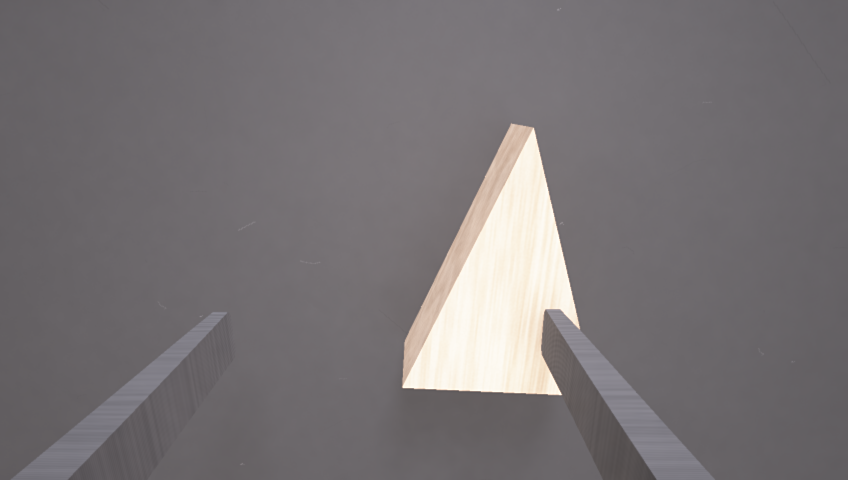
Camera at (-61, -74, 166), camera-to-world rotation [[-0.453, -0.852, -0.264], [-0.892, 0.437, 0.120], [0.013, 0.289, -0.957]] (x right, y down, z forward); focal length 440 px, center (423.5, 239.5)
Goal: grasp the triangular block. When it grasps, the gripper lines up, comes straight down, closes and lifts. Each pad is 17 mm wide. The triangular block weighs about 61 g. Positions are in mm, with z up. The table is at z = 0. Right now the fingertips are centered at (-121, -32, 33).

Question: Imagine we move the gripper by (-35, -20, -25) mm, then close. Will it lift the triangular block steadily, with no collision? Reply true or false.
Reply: true

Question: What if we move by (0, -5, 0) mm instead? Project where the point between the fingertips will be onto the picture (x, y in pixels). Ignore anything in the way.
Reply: (401, 325)

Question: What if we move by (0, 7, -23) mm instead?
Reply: (375, 310)
